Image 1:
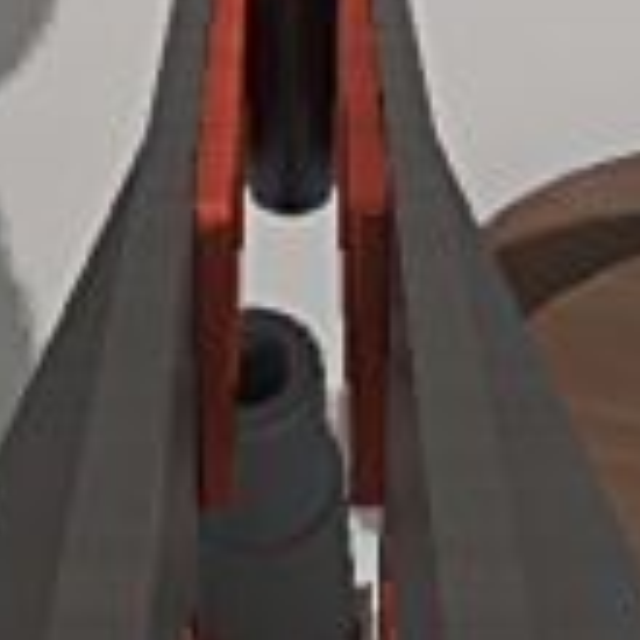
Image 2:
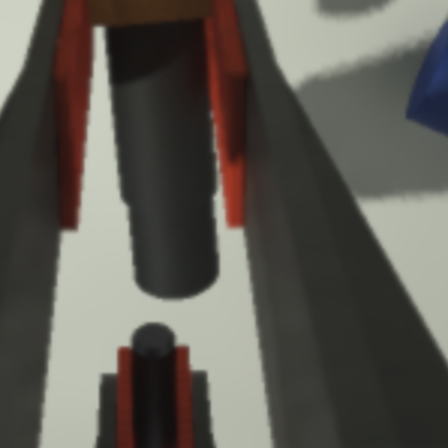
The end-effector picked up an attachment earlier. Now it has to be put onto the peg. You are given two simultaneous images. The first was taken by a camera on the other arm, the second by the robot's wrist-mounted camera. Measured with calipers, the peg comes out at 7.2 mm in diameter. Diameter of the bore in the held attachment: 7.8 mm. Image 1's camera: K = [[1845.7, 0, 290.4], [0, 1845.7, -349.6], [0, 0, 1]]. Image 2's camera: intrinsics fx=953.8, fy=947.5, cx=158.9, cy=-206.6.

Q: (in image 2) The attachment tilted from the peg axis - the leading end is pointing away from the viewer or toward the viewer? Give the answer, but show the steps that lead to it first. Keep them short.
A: If it were straight, the attachment would be seen about 50° from end-on
It's seen about 56° from end-on
Its back end leans 56 - 50 = 6° away from the viewer, so its leading end points toward the viewer
=> toward

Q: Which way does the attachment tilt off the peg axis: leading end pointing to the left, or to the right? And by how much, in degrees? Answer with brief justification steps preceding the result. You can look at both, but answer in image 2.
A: Leading end at (177, 273)
30 mm back along its center line: (159, 86)
If it were straight, that would be at (175, 95)
The difference has a component of 15.8 px to the left
At about 6.84 px/mm, that's 15.8 / 6.84 = 2.3 mm
Its back end leans asin(2.3 / 30) = 4° that way, so its leading end points to the right
=> right, 4°

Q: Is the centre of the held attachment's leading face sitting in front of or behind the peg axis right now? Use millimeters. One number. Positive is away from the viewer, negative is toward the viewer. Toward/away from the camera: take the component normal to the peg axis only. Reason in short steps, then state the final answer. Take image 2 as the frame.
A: Image 2: leading end at (177, 273), peg at (153, 334)
Image 1: leading end at (245, 368), peg at (290, 194)
Let g be the gap along the axis, d the offset away from image 2's camera, and s the offset to the right in image 2
s ≈ 3.8 mm
In image 2 it looks 8.1 mm out along the axis: 0.74 g + 0.67 d - 0.01 s = 8.1
In image 1 it looks 13.7 mm out along the axis: 0.76 g - 0.65 d + 0.01 s = 13.7
Solving: g = 14.6 mm, d = -4.0 mm
=> -4.0
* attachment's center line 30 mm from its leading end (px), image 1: (274, 590)
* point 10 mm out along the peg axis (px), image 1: (290, 289)
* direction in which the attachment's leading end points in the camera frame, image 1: [-0.08, -0.86, -0.50]
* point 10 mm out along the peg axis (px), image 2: (152, 281)
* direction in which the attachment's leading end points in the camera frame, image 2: [0.09, 0.99, 0.12]
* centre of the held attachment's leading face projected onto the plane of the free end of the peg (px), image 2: (177, 354)
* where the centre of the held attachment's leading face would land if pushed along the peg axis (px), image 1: (243, 229)
